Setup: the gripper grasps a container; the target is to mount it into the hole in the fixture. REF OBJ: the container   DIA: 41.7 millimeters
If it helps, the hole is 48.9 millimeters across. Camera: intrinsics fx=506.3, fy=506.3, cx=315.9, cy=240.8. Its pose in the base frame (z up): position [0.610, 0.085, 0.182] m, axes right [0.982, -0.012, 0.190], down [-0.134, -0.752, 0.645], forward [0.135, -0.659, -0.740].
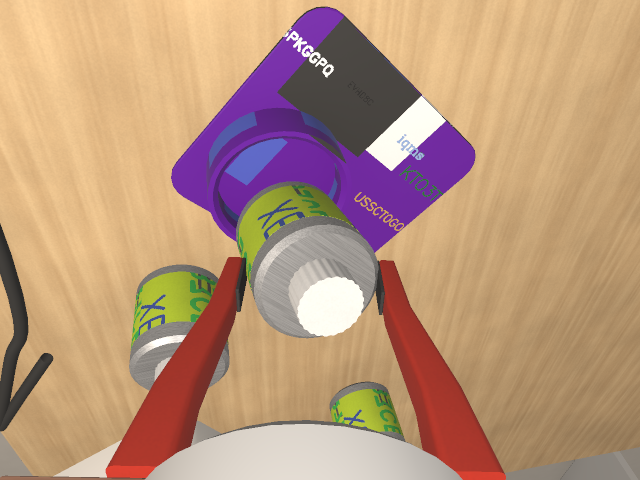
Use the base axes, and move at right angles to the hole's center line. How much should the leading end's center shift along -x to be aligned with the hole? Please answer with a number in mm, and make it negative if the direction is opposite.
+1

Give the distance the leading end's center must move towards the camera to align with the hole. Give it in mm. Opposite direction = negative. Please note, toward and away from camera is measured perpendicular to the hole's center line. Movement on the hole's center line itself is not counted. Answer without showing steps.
+12

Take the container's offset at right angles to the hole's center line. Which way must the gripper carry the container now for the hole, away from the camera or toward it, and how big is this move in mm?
Toward the camera, 12 mm.

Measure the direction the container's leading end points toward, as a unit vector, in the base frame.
[-0.09, -0.25, -0.96]

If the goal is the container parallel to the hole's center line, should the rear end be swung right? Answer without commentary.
No

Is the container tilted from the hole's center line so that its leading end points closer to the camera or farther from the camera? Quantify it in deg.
14 degrees farther

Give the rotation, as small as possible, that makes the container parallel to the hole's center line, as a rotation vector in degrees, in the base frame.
[15, -5, 0]
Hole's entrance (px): (281, 196)
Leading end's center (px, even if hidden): (287, 229)
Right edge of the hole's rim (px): (341, 182)
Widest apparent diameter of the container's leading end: 95 px
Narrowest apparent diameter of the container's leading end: 84 px
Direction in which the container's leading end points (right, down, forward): [-0.27, -0.42, 0.87]
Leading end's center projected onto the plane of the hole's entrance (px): (285, 219)
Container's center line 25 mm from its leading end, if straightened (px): (298, 273)
